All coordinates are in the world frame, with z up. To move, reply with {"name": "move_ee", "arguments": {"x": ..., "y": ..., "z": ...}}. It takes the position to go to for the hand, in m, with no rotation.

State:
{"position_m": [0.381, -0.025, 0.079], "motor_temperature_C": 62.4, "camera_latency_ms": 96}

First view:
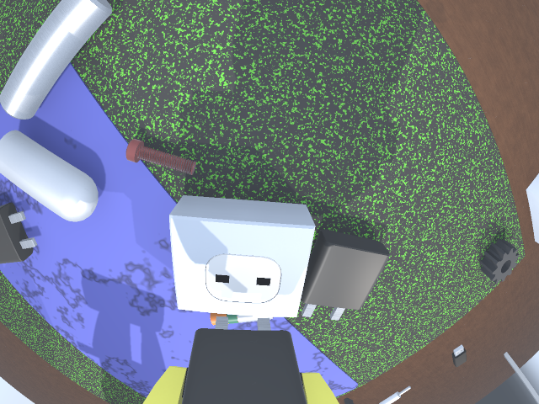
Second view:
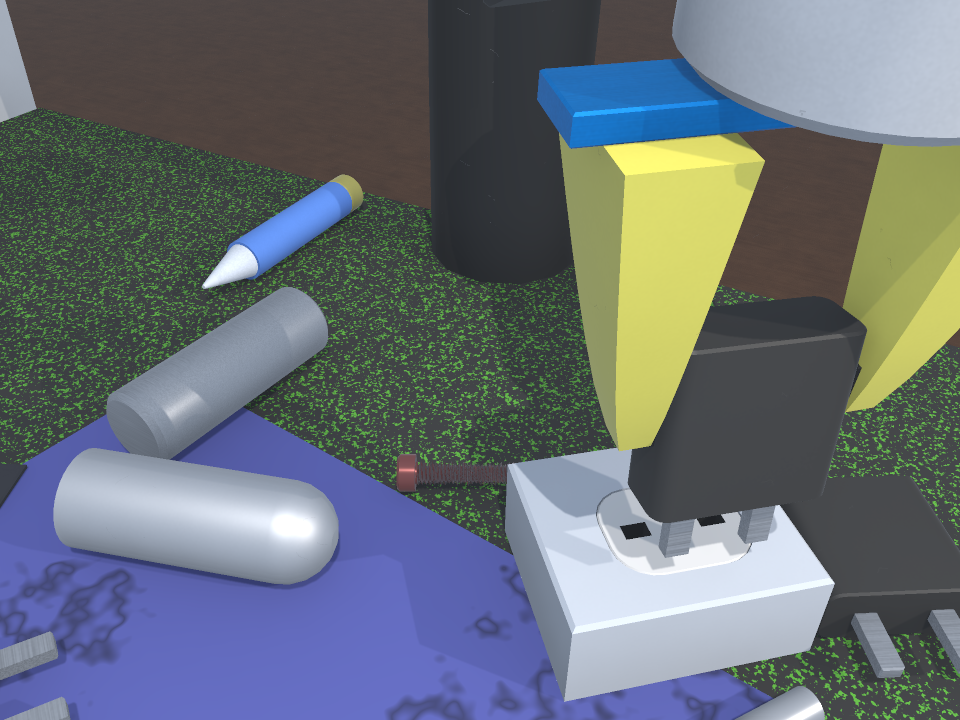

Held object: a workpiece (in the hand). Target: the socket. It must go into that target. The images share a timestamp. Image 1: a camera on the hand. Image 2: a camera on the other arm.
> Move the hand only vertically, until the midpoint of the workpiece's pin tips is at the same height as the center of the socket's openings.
{"name": "move_ee", "arguments": {"x": 0.381, "y": -0.025, "z": 0.068}}
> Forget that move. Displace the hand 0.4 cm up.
{"name": "move_ee", "arguments": {"x": 0.381, "y": -0.025, "z": 0.083}}
